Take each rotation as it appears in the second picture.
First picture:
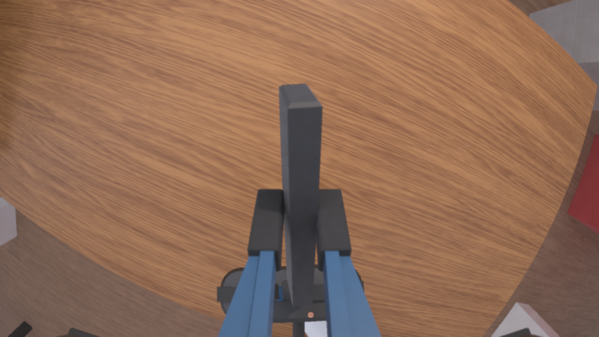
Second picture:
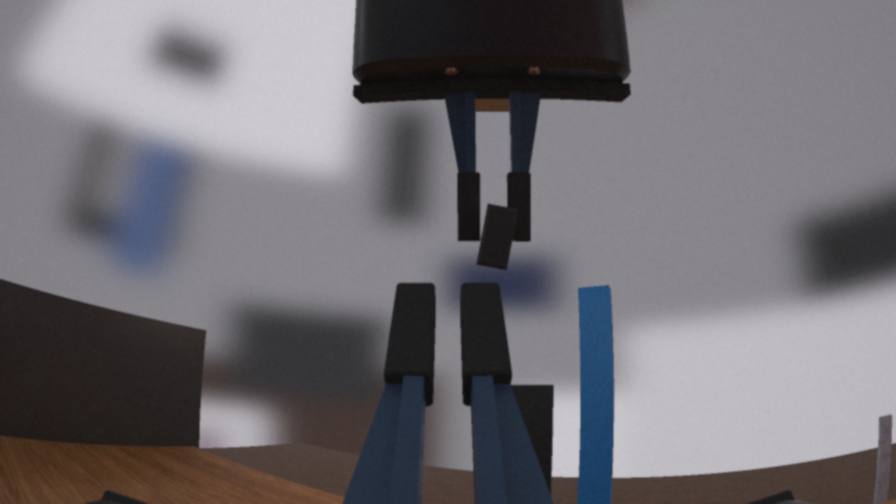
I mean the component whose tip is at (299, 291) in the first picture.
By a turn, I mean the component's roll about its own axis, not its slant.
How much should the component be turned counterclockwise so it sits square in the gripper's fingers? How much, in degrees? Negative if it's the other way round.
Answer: +11
